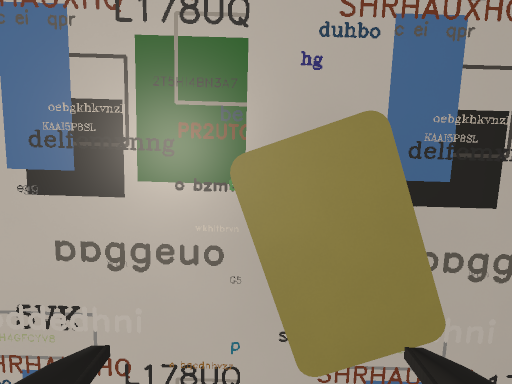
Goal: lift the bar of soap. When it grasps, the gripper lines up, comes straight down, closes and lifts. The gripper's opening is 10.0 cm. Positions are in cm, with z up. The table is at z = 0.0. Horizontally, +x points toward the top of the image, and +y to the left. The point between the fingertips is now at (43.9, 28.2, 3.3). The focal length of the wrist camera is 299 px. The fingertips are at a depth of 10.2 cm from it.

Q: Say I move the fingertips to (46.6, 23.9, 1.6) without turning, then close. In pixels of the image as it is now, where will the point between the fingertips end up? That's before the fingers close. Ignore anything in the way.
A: (367, 258)

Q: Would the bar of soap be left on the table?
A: No.

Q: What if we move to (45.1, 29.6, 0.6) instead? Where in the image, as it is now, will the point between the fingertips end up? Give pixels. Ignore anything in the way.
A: (222, 282)
